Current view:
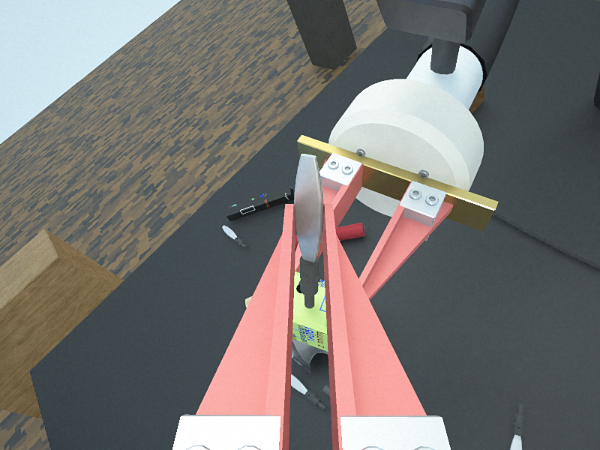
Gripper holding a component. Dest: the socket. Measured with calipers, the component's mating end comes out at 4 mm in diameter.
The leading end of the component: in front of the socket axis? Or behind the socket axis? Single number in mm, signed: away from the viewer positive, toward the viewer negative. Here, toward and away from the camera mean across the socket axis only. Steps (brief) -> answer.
Tip at (309, 304), socket at (301, 288)
Gap along the axis ≈ 0.6 mm
Pushed straight in, it lands at (309, 305)
Its miss has a component of 18.0 px toward the viewer
Scale that way ≈ 2.35 px/mm
Offset = 18.0 / 2.35 = 7.7 mm
Answer: -7.7
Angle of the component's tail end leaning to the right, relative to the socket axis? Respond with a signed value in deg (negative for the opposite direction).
5
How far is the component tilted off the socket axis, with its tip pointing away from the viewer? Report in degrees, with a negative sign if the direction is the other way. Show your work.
Tip at (309, 304)
50 mm back along its center line: (308, 198)
If it were straight, that would be at (299, 232)
The difference has a component of 35.8 px away from the viewer
At about 2.74 px/mm, that's 35.8 / 2.74 = 13.1 mm
Its tail end leans asin(13.1 / 50) = 15° that way, so its tip points toward the viewer
Answer: -15
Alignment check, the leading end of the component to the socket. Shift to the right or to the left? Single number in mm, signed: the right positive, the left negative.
-2.0
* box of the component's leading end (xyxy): [304, 300, 314, 308]
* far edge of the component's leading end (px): (308, 300)
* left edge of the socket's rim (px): (296, 289)
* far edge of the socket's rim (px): (301, 283)
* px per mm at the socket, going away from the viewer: 2.3
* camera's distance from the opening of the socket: 15.6 cm
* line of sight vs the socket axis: 26°
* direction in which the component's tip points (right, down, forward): [0.02, 0.78, 0.63]
